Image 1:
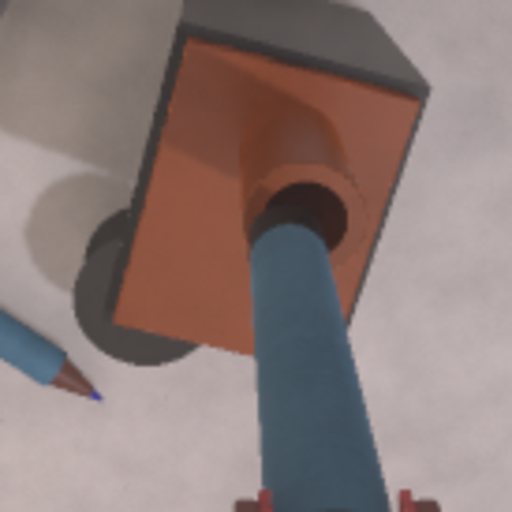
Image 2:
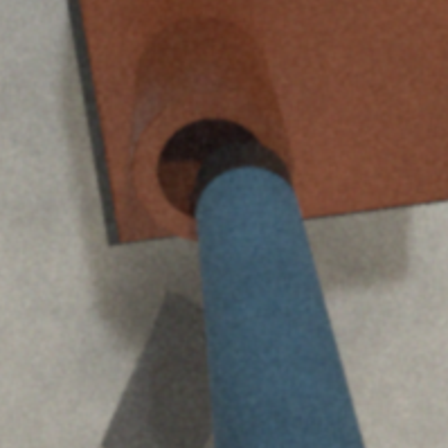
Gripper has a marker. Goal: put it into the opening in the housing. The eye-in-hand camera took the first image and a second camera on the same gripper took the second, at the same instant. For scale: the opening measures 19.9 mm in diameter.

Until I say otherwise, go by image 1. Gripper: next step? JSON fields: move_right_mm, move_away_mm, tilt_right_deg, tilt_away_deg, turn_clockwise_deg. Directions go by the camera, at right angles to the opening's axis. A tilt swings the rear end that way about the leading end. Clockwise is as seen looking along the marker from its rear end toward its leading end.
{"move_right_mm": 5.2, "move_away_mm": -2.9, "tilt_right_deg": 0, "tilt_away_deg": 0, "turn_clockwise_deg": 0}

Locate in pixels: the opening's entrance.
(305, 221)

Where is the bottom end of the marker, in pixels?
(285, 237)

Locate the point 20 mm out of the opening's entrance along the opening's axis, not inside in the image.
(313, 261)

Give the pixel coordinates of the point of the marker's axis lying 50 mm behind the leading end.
(303, 359)

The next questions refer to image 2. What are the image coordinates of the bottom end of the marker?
(242, 184)

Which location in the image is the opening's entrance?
(212, 170)

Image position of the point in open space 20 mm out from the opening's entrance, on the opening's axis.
(218, 221)

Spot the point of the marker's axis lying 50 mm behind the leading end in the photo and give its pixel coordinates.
(269, 340)

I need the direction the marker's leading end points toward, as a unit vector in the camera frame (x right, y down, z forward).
[0.00, -0.26, 0.97]

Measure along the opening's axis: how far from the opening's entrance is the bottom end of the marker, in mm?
0.3 mm

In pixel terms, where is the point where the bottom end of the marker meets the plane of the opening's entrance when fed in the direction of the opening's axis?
(242, 184)

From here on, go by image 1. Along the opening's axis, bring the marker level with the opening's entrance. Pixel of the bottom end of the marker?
(285, 236)

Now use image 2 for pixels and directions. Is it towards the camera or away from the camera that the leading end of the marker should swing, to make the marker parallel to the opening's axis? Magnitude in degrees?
0.0°

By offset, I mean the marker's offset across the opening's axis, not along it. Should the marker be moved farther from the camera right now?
No

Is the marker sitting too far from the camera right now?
Yes
